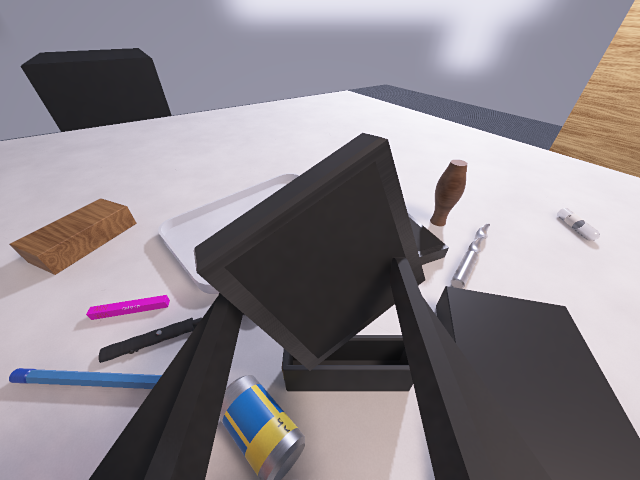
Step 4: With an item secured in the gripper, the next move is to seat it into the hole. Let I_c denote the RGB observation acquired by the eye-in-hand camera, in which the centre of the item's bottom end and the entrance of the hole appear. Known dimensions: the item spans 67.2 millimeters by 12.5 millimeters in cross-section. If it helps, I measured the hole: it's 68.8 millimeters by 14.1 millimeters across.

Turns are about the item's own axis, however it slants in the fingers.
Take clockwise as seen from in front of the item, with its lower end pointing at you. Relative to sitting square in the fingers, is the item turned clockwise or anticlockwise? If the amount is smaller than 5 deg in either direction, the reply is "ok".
clockwise
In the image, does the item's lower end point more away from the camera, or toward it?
away
